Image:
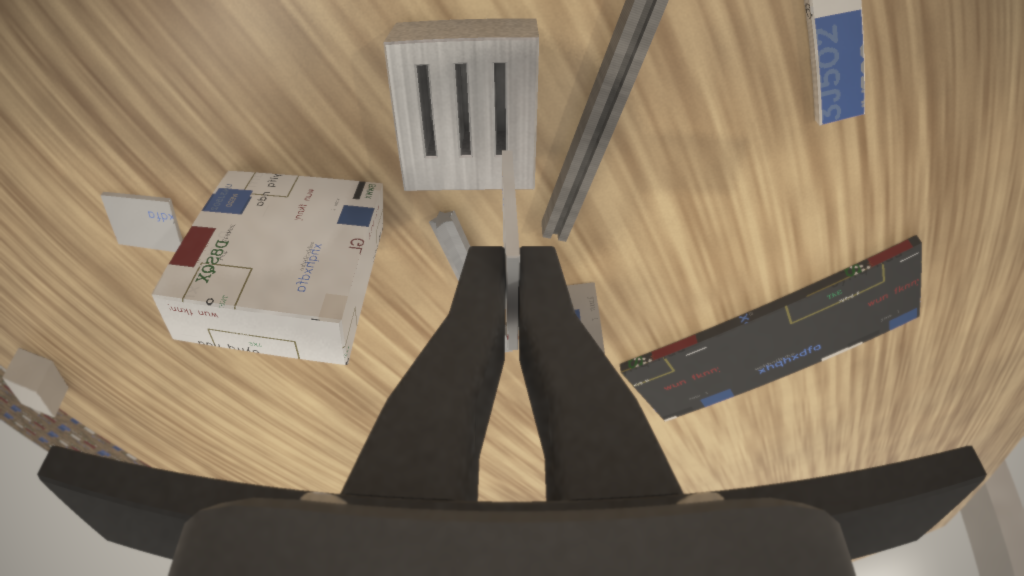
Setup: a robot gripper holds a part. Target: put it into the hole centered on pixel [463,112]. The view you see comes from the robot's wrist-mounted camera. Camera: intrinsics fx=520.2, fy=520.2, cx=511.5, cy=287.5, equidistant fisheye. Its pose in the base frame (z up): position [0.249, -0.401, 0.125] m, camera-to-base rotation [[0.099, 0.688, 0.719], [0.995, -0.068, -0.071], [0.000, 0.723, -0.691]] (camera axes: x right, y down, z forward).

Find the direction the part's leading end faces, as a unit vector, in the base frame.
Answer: [0.00, -0.04, -1.00]
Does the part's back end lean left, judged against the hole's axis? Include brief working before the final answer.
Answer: Leading end at [507, 197]
30 mm back along its center line: [512, 299]
If it were straight, that would be at [506, 300]
The difference has a component of 6.2 px right
At about 5.74 px/mm, that's 6.2 / 5.74 = 1.1 mm
Its back end leans asin(1.1 / 30) = 2° that way, so its leading end points left
=> No
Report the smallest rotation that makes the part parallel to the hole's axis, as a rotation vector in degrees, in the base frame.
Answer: [2, 0, 0]
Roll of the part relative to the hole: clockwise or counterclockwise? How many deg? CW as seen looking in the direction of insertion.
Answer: 0 deg
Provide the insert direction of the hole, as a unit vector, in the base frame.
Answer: [0.00, 0.00, -1.00]
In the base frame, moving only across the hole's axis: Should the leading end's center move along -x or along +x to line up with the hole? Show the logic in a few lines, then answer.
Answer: Move right ≈ -11.5 mm, along [0.20, 0.98, 0.00]
Move to the far side ≈ -10.0 mm, along [0.98, -0.20, 0.00]
x: -11.5 × 0.2 + -10.0 × 0.98 = -12.1 mm
=> -x
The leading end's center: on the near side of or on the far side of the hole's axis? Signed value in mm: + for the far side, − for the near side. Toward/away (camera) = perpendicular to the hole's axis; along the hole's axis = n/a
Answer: +10.0
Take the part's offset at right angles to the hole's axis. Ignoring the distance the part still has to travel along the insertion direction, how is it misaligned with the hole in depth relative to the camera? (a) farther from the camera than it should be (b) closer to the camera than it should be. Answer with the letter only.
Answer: a
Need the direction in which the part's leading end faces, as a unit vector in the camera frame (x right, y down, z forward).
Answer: [-0.04, -0.72, 0.69]
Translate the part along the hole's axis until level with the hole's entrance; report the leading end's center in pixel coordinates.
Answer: [507, 151]
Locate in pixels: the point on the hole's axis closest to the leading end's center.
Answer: [456, 154]
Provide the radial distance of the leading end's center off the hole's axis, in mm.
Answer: 15.2
